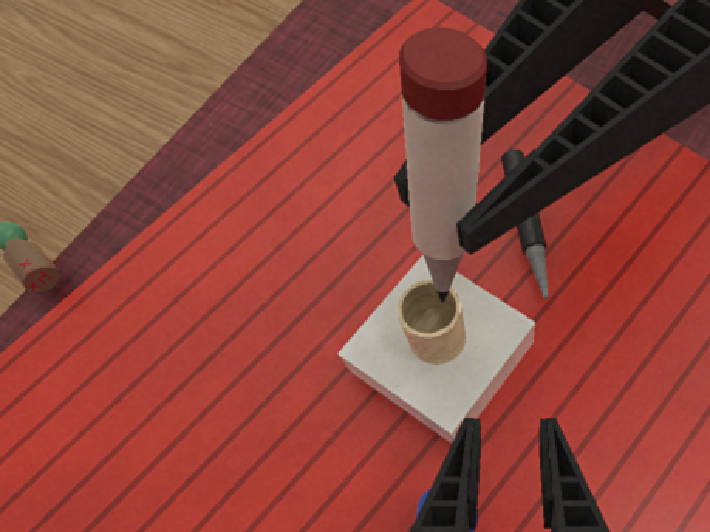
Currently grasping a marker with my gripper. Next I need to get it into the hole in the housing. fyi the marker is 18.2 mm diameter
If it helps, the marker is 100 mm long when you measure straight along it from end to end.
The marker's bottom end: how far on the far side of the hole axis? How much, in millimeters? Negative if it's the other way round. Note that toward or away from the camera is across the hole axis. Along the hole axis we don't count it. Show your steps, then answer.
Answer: Lower end at (442,299), hole at (429,307)
Gap along the axis ≈ 0.3 mm
Pushed straight in, it lands at (442,300)
Its miss has a component of 4.3 px to the far side
Scale that way ≈ 2.52 px/mm
Offset = 4.3 / 2.52 = 1.7 mm
Answer: 1.7
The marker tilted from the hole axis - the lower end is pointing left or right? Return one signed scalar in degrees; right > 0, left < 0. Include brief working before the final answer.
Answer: Lower end at (442,299)
50 mm back along its center line: (442,209)
If it were straight, that would be at (424,220)
The difference has a component of 20.5 px right
At about 3.56 px/mm, that's 20.5 / 3.56 = 5.8 mm
Its upper end leans asin(5.8 / 50) = 7° that way, so its lower end points left
Answer: -7
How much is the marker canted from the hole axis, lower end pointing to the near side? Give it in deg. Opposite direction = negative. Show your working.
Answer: If it were straight, the marker would be seen about 27° from end-on
It's seen about 30° from end-on
Its upper end leans 30 - 27 = 3° to the far side, so its lower end points to the near side
Answer: 3
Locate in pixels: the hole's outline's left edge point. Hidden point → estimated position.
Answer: (402,314)
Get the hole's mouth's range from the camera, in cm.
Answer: 21.7 cm
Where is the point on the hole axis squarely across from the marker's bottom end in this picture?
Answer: (428,307)
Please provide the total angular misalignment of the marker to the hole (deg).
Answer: 7
